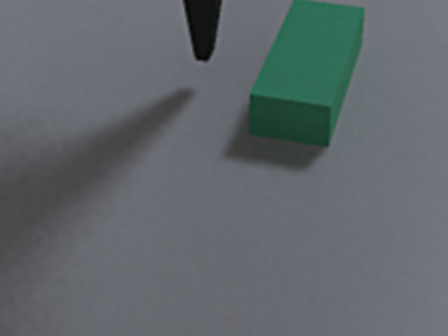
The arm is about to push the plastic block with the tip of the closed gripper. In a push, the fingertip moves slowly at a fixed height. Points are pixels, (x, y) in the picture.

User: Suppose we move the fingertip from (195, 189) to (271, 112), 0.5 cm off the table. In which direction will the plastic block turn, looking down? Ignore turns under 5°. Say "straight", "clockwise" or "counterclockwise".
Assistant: straight
